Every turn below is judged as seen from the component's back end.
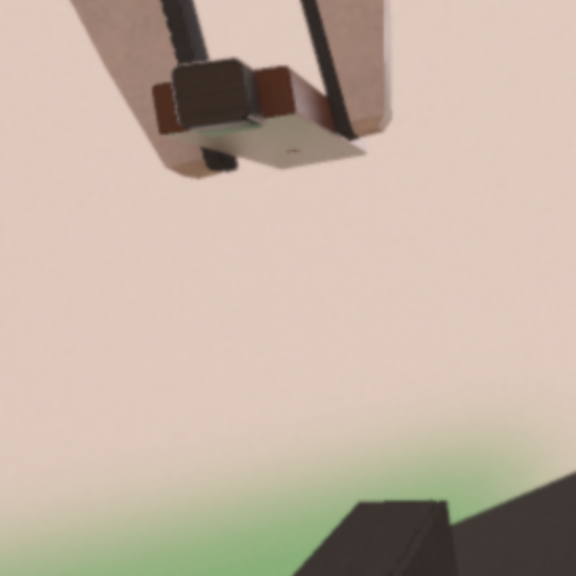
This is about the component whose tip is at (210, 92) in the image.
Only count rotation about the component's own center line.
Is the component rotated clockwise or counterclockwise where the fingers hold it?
Counterclockwise
